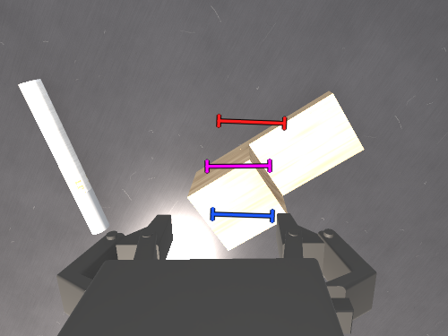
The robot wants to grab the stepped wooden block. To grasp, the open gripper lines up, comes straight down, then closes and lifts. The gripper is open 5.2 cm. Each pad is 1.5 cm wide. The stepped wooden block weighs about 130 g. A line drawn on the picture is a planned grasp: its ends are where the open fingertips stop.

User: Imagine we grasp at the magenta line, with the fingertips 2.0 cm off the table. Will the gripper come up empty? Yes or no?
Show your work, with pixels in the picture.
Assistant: Open fingertips: (207, 166) and (269, 165)
Way in: a finger hits the stepped wooden block at (202, 189).
Answer: Yes
